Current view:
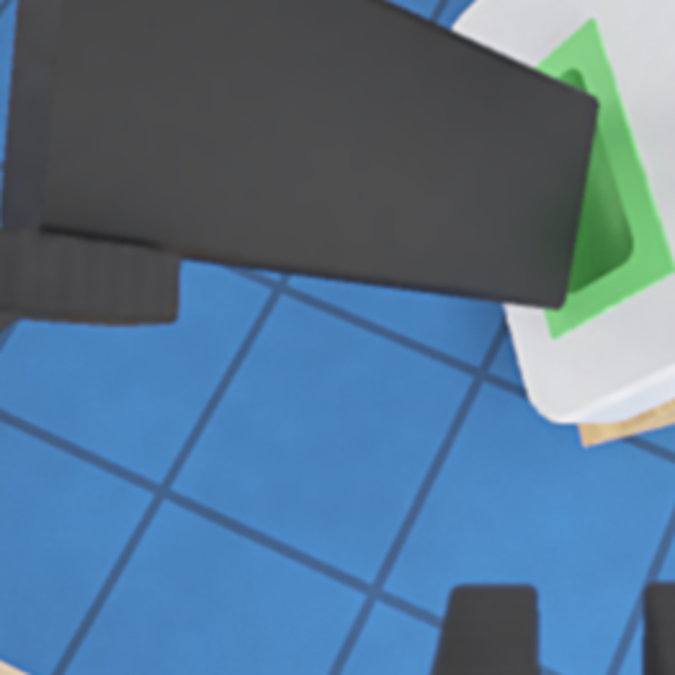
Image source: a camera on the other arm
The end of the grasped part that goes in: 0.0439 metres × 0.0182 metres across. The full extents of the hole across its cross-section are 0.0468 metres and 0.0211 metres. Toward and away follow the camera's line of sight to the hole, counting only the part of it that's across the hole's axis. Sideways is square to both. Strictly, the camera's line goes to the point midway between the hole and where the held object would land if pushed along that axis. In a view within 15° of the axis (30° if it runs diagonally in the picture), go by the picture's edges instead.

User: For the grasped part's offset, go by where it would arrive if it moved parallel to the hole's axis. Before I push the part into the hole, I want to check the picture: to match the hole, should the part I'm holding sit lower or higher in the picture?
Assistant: higher

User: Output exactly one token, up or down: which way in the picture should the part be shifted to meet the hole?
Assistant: up

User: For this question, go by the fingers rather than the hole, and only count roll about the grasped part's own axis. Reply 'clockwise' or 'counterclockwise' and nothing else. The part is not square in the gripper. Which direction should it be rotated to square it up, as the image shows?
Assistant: counterclockwise

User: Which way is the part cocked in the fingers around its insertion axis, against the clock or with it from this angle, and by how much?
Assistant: With the clock, 10.8°

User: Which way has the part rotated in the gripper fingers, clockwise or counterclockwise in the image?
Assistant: Clockwise

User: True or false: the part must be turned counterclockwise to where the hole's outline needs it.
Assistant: True

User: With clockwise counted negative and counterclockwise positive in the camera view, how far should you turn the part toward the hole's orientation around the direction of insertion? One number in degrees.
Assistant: +33.2°

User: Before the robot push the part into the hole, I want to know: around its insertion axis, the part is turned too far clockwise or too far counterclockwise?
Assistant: Too far clockwise
